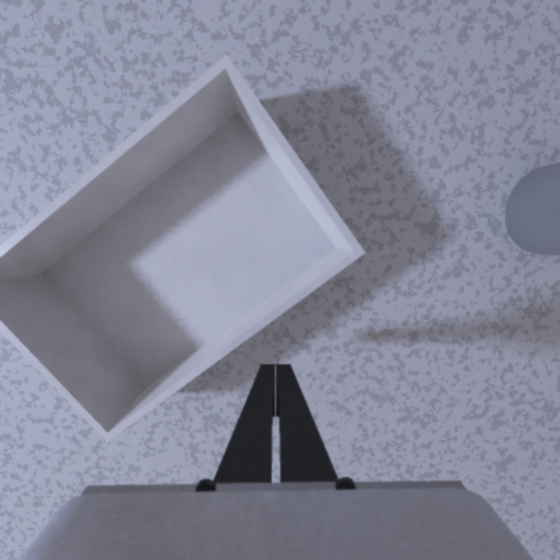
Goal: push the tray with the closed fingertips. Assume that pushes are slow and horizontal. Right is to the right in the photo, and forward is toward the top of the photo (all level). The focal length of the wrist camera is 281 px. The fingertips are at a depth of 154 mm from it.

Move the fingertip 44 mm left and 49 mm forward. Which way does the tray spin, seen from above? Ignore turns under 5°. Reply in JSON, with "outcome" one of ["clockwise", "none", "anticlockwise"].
{"outcome": "none"}

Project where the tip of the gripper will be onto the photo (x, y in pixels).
(190, 283)

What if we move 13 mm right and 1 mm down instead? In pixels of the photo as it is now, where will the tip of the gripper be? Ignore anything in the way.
(299, 369)

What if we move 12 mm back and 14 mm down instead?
(275, 378)

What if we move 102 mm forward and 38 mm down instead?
(275, 189)
